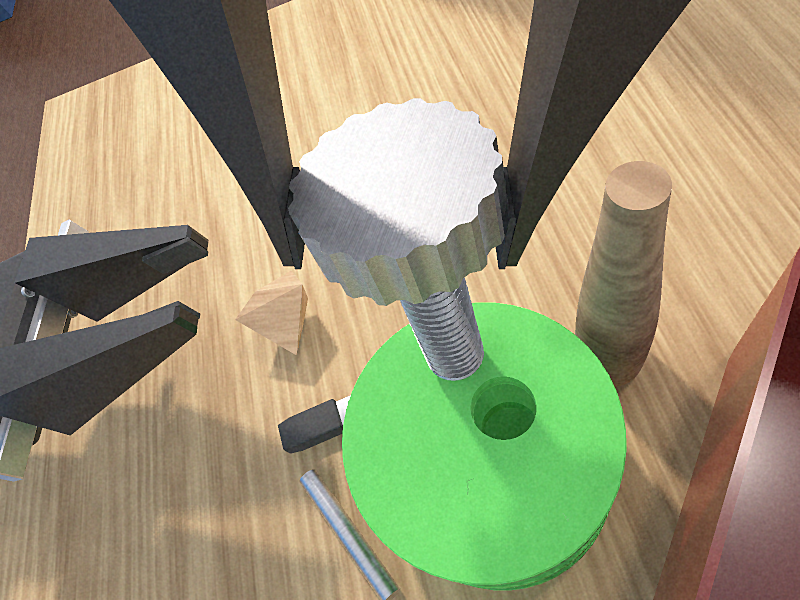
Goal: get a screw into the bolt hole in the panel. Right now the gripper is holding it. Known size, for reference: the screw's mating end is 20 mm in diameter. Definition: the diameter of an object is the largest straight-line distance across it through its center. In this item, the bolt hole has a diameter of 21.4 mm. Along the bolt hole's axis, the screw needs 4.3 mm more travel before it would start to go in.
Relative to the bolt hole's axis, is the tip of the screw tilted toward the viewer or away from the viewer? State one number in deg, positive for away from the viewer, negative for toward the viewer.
-4

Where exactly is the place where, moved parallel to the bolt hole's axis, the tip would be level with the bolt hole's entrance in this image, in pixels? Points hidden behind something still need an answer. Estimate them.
(457, 360)

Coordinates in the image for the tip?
(455, 356)

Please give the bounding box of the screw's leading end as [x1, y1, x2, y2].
[429, 332, 481, 380]

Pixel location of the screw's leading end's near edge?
(463, 378)

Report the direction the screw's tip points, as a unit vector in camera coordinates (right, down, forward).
[0.24, 0.54, 0.81]

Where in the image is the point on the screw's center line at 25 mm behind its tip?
(442, 318)

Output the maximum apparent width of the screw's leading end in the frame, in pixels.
53

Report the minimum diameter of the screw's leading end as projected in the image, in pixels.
46

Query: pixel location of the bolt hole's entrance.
(503, 407)

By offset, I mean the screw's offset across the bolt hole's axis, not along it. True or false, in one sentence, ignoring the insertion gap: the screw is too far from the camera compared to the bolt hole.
True, it is too far from the camera.

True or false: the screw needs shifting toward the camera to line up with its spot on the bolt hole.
True

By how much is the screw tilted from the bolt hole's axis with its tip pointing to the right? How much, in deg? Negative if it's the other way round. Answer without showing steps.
-2

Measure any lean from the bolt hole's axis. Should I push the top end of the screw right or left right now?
Left

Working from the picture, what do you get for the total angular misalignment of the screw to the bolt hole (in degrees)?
5
